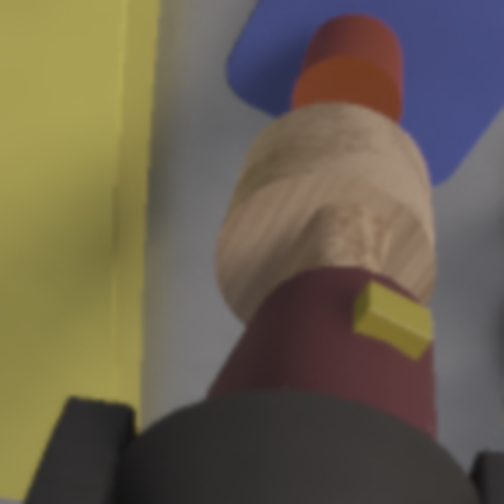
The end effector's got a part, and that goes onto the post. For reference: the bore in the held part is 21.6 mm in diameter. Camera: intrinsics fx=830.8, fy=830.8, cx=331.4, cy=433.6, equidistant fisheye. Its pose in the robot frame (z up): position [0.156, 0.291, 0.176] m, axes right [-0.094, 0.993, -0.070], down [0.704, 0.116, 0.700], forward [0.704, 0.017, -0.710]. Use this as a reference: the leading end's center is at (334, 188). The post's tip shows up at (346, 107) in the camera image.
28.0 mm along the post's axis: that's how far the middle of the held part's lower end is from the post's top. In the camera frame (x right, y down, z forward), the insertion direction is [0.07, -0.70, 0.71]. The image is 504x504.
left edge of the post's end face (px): (292, 99)
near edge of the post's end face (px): (354, 56)
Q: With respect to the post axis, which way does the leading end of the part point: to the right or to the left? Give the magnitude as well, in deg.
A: left, 1°
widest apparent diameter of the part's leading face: 189 px
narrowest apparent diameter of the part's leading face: 163 px
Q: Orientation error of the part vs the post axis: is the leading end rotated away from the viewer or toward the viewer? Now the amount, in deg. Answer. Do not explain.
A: 0°
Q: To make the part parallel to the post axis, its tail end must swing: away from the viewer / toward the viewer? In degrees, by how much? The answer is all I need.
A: 0°
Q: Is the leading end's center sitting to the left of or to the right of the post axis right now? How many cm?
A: 0.00 cm
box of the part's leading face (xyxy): [241, 102, 429, 266]
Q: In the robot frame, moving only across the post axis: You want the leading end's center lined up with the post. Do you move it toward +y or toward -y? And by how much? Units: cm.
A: +y, 0.01 cm
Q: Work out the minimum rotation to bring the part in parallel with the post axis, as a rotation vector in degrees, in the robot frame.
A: [1, 0, 0]
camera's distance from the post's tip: 15.3 cm
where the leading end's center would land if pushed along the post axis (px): (345, 119)
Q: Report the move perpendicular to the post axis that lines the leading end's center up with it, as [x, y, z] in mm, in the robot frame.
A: [-2.4, 0.1, 0.0]
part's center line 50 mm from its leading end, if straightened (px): (303, 410)
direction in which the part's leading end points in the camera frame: [0.06, -0.70, 0.71]
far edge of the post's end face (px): (339, 155)
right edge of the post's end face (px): (401, 115)
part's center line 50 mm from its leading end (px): (307, 412)
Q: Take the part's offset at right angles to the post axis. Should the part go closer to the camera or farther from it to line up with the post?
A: Closer
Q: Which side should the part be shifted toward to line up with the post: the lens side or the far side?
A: the lens side
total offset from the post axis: 0.24 cm
